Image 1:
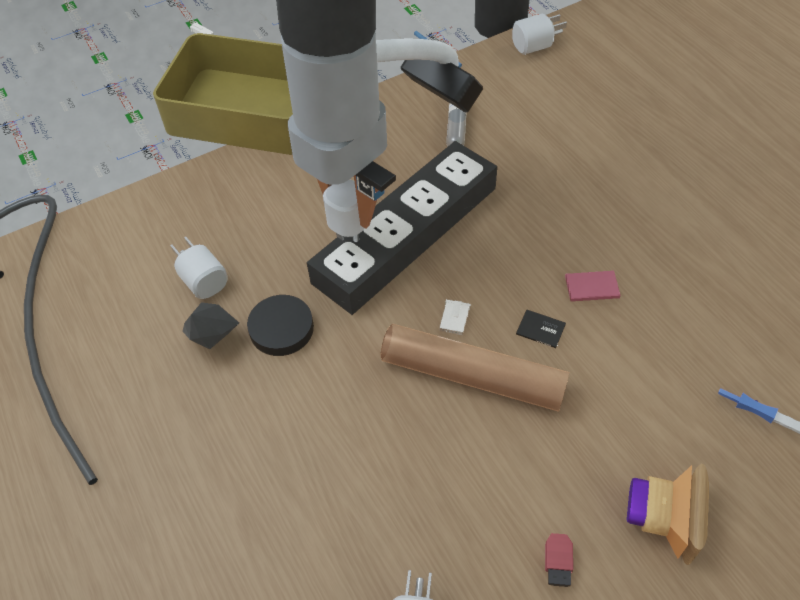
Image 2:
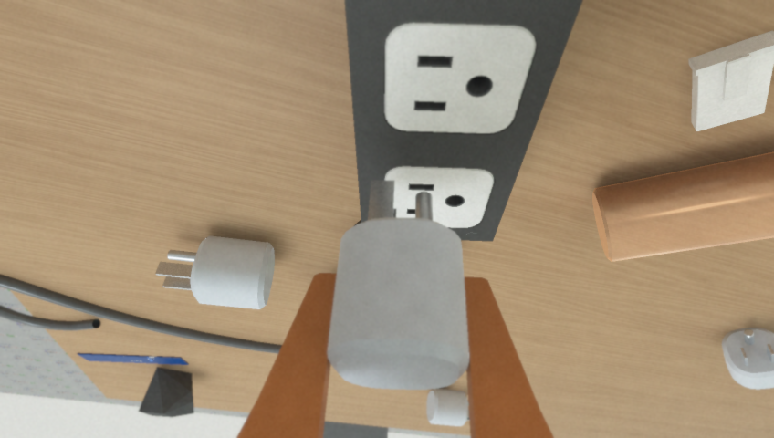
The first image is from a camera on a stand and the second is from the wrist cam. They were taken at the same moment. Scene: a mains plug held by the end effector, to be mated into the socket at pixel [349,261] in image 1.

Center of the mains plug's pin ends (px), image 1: (350, 236)
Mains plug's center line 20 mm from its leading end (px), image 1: (348, 219)
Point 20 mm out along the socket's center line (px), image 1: (347, 244)
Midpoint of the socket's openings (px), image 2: (436, 200)
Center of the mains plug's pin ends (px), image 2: (402, 195)
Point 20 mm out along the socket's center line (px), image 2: (437, 254)
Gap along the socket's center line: 9.2 mm
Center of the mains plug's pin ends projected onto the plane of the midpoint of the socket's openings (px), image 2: (403, 170)
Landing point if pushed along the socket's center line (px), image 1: (351, 243)

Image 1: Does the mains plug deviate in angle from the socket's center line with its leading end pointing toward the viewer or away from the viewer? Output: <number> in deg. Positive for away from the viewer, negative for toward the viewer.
0

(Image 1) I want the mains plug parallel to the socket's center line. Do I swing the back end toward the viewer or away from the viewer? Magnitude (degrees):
0 deg

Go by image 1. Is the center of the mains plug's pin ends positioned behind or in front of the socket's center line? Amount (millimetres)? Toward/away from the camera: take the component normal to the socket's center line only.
17.0 mm behind

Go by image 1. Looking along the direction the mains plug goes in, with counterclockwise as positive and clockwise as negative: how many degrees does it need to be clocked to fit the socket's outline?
-4°

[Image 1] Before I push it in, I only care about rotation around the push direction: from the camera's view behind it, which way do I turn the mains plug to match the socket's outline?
Clockwise
